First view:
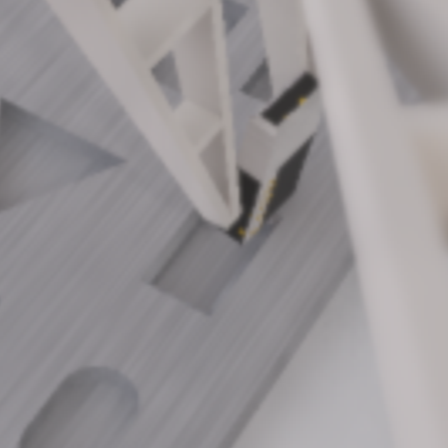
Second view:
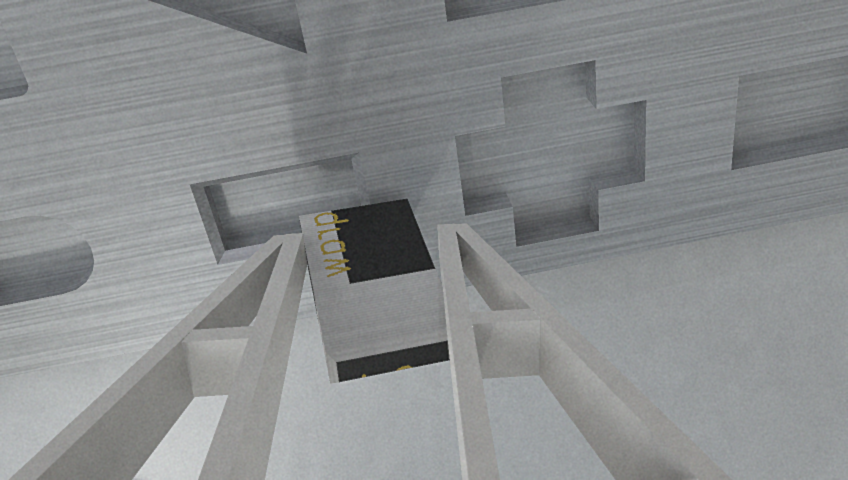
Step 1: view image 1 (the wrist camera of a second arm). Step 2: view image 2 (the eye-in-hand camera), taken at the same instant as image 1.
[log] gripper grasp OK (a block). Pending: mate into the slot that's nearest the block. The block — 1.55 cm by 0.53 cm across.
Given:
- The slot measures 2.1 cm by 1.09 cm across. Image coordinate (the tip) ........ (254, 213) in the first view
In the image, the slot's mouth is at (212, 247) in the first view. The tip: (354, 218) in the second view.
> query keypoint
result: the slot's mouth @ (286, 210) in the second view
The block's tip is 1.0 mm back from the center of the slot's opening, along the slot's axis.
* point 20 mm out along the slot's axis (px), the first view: (217, 169)
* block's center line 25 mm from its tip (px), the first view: (287, 113)
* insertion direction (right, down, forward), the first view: [-0.02, 0.73, 0.68]
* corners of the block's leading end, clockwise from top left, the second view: (305, 216), (399, 201), (400, 220), (308, 235)
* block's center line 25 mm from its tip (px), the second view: (389, 339)
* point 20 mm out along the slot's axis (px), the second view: (283, 291)
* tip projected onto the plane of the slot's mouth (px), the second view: (353, 214)
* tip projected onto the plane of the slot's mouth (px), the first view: (254, 217)
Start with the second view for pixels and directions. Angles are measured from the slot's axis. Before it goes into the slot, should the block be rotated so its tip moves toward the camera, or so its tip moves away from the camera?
It should be rotated so its tip moves away from the camera.
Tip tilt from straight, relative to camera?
6° toward the camera.
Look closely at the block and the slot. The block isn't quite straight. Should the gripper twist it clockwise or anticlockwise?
anticlockwise
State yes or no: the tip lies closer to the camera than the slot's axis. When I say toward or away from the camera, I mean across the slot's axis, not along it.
no
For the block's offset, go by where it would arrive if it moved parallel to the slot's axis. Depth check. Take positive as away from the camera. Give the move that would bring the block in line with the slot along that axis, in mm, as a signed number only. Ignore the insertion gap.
-1
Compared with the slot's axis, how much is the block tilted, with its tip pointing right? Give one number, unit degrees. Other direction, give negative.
-6
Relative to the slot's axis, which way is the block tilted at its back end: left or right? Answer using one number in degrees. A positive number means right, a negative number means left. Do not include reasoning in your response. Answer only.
6
